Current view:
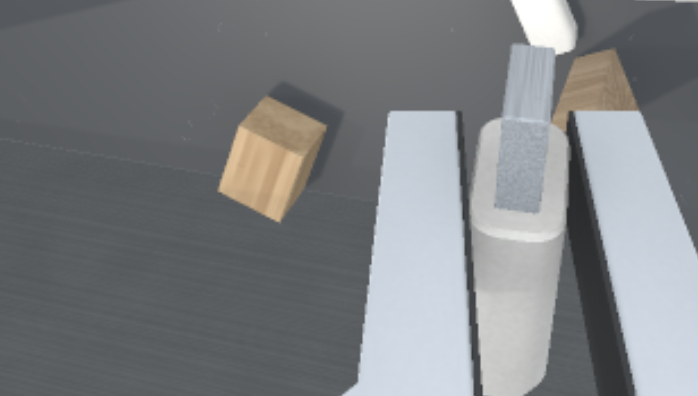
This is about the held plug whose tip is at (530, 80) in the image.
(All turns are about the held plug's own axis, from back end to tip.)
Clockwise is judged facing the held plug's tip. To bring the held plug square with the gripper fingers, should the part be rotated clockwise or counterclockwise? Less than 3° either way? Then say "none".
Counterclockwise
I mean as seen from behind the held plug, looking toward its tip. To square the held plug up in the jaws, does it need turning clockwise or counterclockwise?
Clockwise
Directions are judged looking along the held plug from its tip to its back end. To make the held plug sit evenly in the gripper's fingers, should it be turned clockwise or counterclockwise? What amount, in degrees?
10° counterclockwise
